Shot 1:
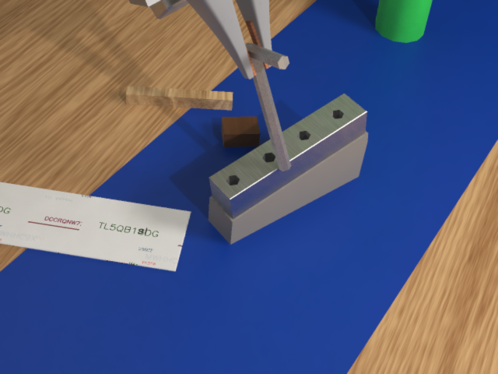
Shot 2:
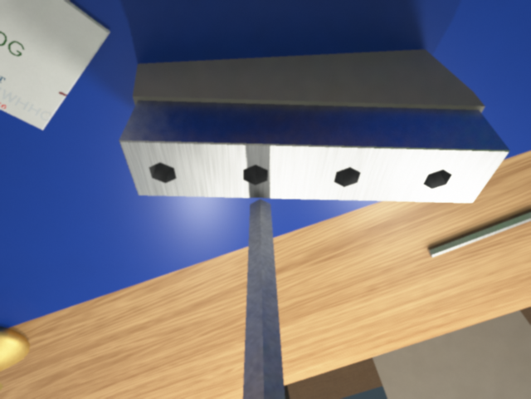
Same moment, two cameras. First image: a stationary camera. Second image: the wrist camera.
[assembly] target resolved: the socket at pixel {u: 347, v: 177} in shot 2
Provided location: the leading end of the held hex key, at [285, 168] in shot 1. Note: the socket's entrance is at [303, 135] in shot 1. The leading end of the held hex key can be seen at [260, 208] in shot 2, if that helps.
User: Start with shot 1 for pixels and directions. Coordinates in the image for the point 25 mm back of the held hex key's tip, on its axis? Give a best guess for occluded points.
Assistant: [276, 135]

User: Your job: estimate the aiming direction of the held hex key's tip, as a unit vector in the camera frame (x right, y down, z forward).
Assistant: [0.25, 0.78, 0.57]

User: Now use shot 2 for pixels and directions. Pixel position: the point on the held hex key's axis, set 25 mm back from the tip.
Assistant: [261, 253]

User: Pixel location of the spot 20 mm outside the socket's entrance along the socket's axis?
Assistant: [358, 227]

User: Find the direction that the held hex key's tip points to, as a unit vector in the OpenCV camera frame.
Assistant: [-0.02, -0.47, 0.88]

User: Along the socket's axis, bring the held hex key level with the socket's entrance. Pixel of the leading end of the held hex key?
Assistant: [260, 205]

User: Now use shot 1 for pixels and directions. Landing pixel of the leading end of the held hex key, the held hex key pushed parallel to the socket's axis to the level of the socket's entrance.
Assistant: [285, 169]

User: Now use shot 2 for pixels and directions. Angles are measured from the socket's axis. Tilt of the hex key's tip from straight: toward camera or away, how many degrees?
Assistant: Away, 19°

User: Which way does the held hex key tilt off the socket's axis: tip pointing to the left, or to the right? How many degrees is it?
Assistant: left, 4°

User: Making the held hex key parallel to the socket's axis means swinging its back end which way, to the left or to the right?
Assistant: left

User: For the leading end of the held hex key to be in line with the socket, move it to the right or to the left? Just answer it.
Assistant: right

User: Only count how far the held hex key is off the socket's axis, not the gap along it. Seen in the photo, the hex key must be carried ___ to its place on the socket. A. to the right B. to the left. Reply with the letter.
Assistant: A

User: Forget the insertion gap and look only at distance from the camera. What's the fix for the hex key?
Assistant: Move it toward the camera.

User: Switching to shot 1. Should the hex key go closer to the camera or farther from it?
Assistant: Farther
